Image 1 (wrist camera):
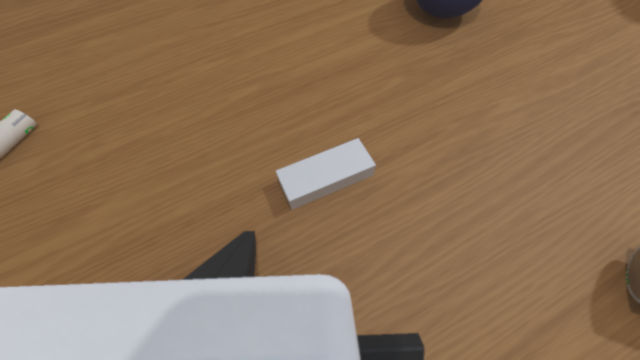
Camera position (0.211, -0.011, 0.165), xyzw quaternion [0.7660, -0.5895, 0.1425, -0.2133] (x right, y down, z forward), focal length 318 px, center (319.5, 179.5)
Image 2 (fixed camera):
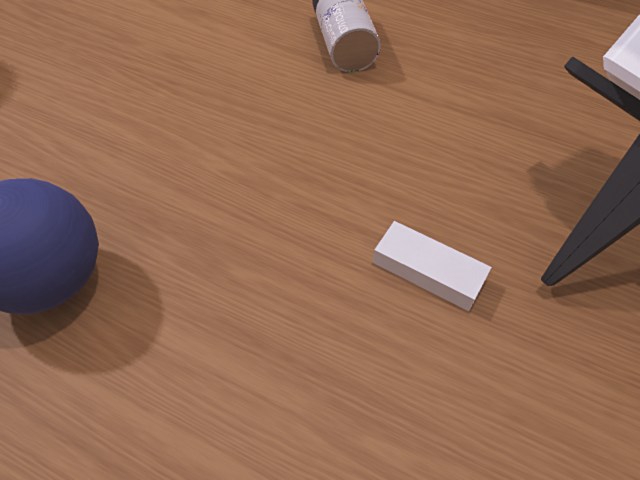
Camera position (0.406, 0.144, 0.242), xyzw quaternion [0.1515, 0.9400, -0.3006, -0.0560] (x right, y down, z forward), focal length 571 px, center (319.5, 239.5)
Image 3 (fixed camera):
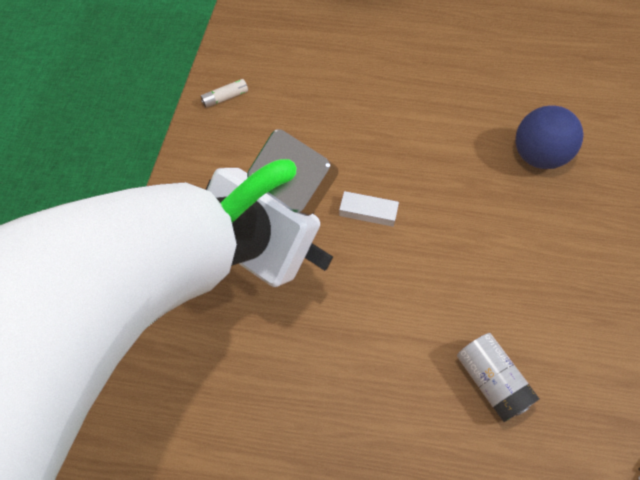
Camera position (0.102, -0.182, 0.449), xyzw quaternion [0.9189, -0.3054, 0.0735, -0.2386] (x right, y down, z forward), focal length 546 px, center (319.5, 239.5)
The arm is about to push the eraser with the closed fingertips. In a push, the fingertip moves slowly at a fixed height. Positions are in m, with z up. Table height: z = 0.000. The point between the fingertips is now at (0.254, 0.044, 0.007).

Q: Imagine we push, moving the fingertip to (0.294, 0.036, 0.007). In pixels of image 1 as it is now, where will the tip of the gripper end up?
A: (289, 175)

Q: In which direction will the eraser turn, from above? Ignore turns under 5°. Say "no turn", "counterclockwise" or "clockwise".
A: clockwise
